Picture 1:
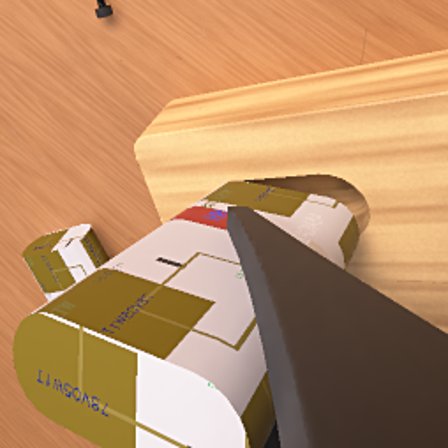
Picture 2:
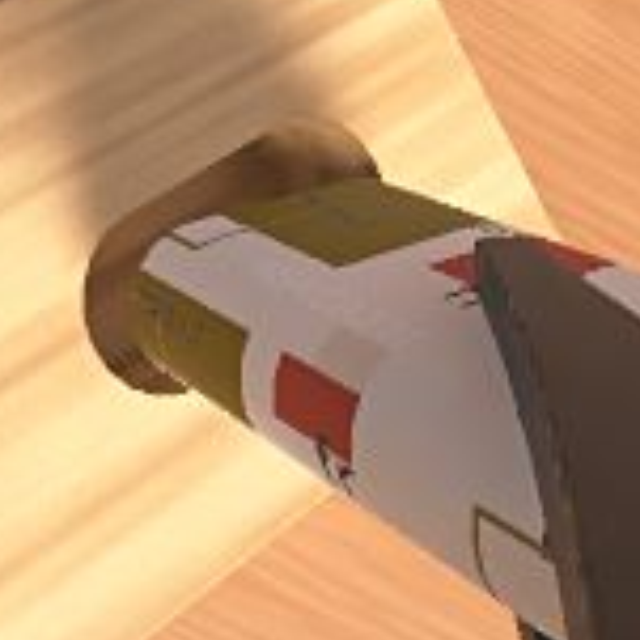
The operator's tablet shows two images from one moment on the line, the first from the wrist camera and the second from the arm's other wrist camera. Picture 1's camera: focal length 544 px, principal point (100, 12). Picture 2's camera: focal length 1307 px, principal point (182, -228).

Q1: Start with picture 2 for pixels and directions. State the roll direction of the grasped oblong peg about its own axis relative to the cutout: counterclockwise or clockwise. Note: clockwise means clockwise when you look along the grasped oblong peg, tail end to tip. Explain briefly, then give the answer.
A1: Across its tip, its midline runs from (274, 199) to (284, 339)
Matched to the cutout, that would run from (259, 206) to (298, 332)
So it's rolled about 15° clockwise
=> clockwise
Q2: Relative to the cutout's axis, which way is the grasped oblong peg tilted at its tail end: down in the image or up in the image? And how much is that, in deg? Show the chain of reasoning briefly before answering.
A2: Tip at (279, 269)
30 mm back along its center line: (479, 367)
If it were straight, that would be at (440, 263)
The difference has a component of 108.4 px down in the image
At about 12.55 px/mm, that's 108.4 / 12.55 = 8.6 mm
Its tail end leans asin(8.6 / 30) = 17° that way, so its tip points up in the image
=> 17 deg down
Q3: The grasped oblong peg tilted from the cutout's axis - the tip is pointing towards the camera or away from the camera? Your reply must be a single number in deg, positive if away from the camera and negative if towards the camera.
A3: -8
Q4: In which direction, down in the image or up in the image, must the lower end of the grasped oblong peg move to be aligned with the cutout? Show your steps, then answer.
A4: Tip at (279, 269), cutout at (244, 248)
Gap along the axis ≈ 7.1 mm
Pushed straight in, it lands at (249, 271)
Its miss has a component of 23.3 px down in the image
Scale that way ≈ 9.61 px/mm
Offset = 23.3 / 9.61 = 2.4 mm
=> up
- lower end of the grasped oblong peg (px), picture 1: (281, 217)
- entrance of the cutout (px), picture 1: (287, 209)
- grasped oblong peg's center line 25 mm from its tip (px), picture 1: (249, 252)
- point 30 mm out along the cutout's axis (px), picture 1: (262, 290)
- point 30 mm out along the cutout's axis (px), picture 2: (389, 237)
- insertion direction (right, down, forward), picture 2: [-0.40, 0.34, 0.85]
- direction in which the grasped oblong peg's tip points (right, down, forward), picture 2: [-0.51, 0.04, 0.86]
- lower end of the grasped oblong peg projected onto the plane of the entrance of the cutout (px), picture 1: (286, 201)
